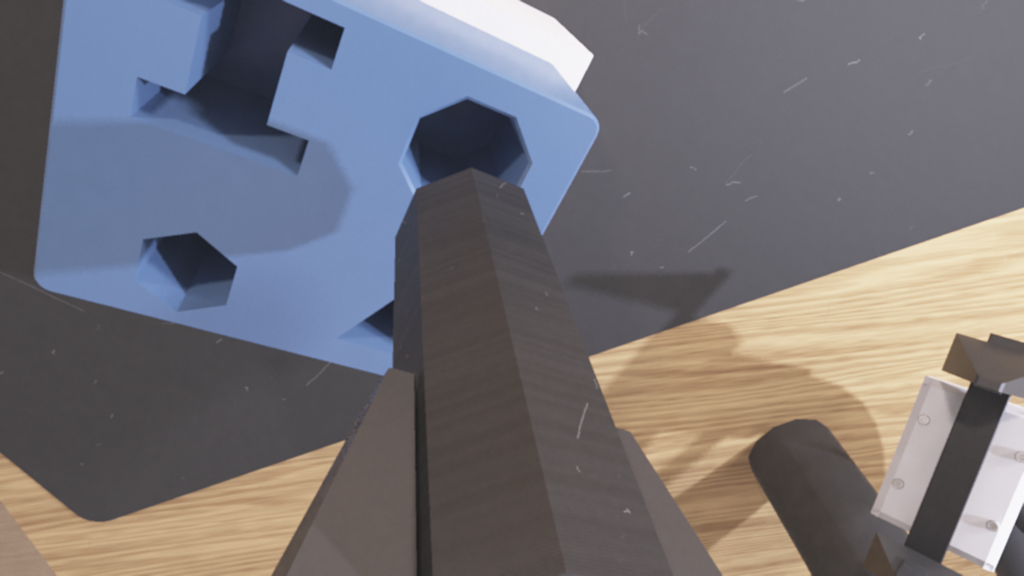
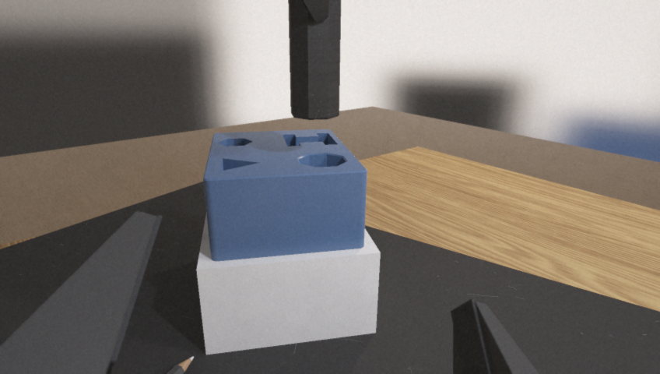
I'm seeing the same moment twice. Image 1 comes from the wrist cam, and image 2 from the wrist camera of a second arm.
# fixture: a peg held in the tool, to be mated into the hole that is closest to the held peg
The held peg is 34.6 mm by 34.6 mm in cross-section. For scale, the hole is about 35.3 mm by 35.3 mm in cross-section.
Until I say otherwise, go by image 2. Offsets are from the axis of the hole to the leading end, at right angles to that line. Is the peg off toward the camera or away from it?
toward

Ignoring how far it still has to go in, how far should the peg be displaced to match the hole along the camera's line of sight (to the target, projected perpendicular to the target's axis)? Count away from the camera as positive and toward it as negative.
+0.9 mm

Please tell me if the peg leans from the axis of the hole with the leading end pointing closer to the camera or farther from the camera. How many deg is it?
0 degrees
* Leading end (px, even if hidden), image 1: (468, 233)
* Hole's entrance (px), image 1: (466, 163)
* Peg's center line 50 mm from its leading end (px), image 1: (491, 357)
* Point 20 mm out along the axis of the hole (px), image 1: (472, 191)
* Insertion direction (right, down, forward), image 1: [-0.14, -0.55, 0.83]
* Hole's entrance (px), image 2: (322, 159)
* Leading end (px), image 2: (314, 115)
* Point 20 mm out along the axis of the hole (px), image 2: (322, 134)
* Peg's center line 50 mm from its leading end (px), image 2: (314, 44)
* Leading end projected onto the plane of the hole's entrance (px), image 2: (314, 159)
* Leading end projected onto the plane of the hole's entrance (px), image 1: (458, 180)

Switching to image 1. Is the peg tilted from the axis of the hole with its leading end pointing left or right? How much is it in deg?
0 degrees
